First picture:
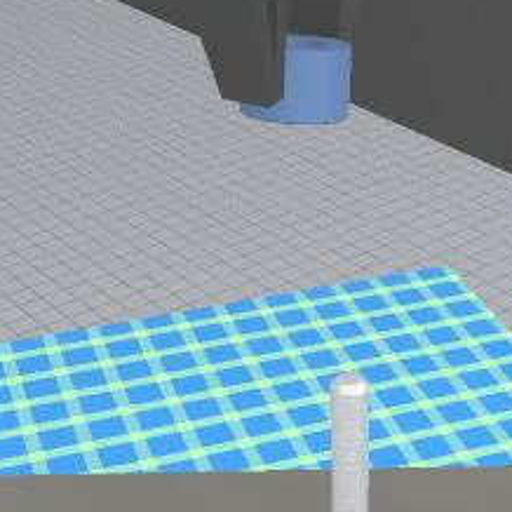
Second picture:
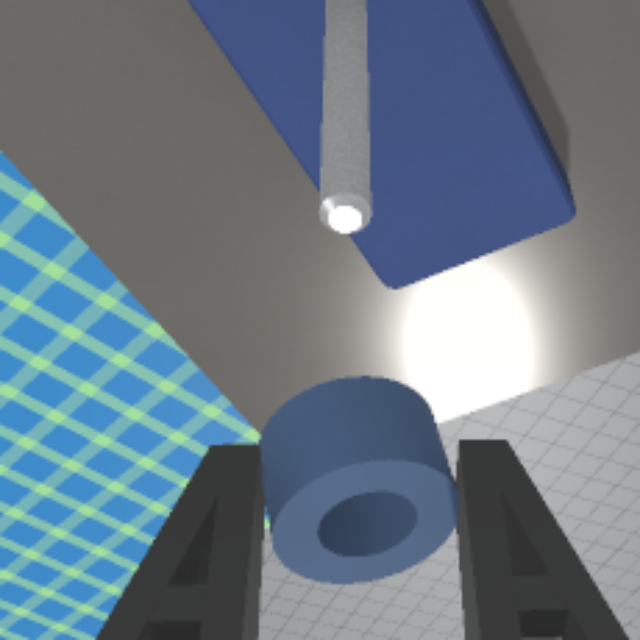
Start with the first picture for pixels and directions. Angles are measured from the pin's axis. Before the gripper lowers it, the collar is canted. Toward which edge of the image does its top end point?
Right
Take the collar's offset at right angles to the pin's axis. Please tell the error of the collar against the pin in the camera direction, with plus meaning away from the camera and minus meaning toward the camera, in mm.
+4.6 mm
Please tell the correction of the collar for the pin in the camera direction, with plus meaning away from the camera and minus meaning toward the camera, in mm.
-4.6 mm
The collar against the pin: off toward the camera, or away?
away
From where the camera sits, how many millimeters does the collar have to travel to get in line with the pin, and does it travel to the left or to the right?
7.9 mm, to the right
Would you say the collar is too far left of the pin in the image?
Yes
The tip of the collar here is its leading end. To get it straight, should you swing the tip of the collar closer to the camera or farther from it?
farther
